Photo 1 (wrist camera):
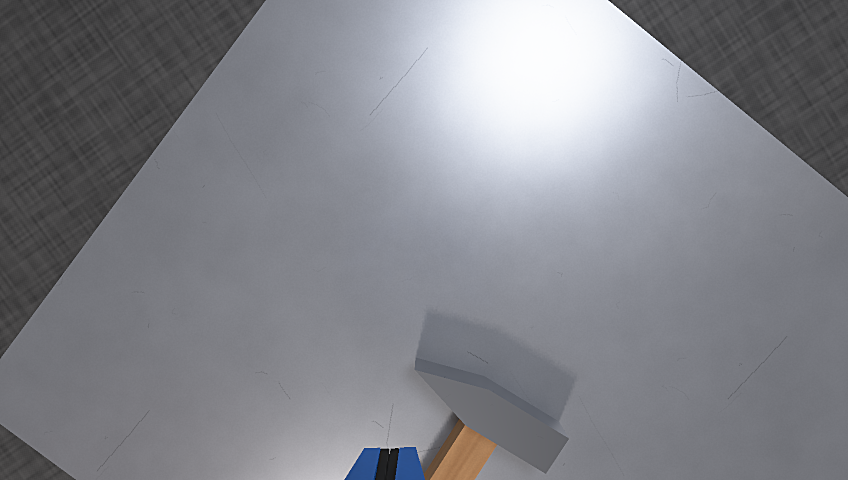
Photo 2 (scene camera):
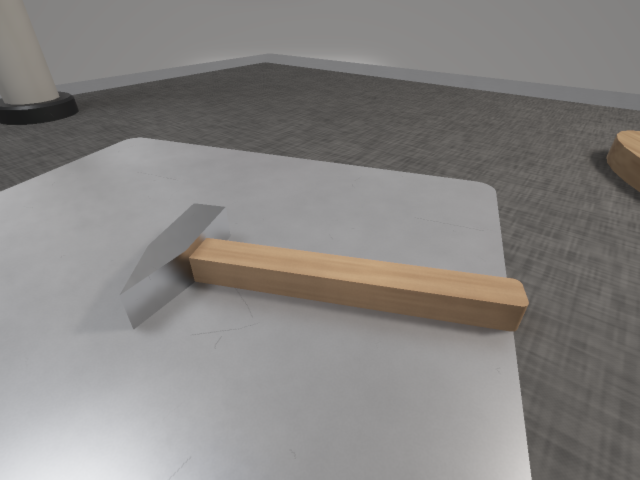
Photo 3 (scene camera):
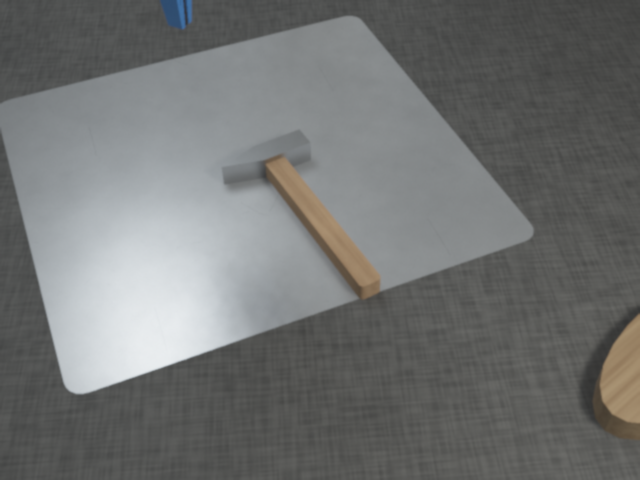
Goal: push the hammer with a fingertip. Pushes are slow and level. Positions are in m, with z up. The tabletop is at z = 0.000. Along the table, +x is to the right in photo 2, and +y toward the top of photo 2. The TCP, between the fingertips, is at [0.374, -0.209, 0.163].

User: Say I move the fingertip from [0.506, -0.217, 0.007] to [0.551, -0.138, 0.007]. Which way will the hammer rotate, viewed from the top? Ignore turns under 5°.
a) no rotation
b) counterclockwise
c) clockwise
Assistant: b
